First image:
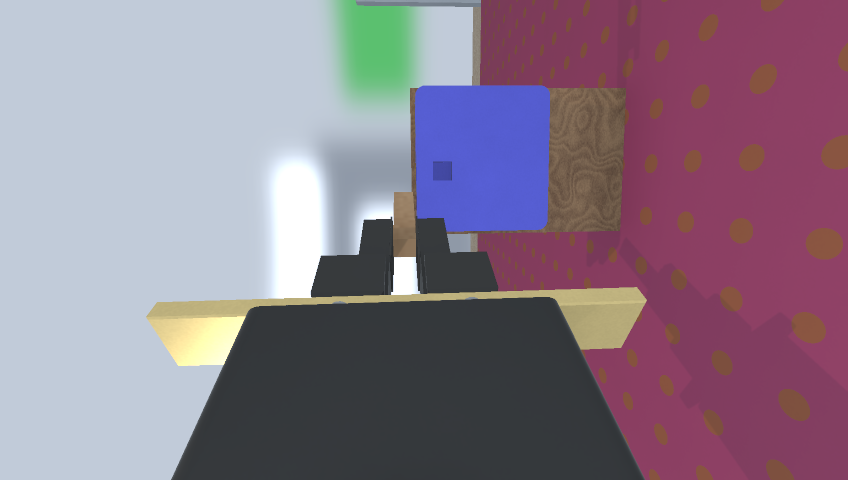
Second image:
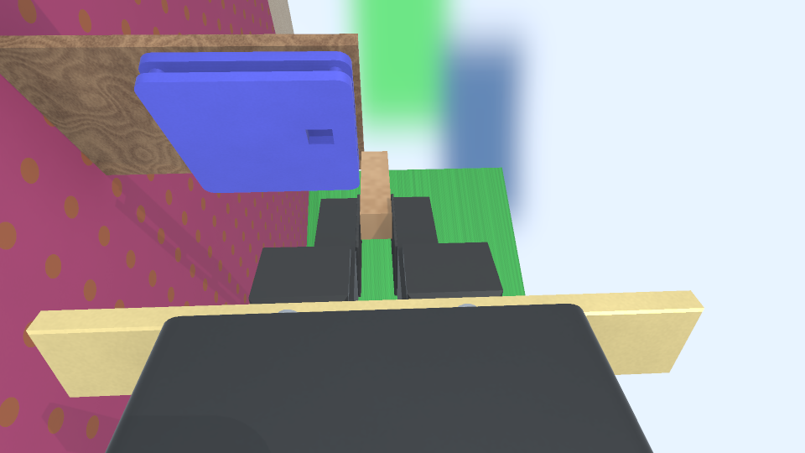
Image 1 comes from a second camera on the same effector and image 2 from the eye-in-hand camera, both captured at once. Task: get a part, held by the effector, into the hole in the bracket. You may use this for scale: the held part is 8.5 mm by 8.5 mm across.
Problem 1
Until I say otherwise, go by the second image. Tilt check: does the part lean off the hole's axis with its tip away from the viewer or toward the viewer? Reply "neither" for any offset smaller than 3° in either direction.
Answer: Away
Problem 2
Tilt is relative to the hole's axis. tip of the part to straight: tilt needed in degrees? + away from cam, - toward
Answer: -30°
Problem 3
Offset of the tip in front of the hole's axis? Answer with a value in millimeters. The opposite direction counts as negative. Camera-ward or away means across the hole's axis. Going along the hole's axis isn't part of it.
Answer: 15.9
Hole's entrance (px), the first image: (442, 171)
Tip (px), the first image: (403, 200)
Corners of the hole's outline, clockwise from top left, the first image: (432, 161), (451, 161), (451, 180), (433, 180)
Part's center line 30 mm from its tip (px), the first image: (404, 239)
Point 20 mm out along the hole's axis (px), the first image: (446, 167)
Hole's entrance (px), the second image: (320, 137)
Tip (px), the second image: (374, 162)
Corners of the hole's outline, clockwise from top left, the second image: (305, 129), (332, 129), (334, 144), (309, 144)
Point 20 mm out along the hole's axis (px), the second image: (319, 184)
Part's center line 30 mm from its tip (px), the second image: (375, 214)
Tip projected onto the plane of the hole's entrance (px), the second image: (373, 111)
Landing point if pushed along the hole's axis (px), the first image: (404, 200)
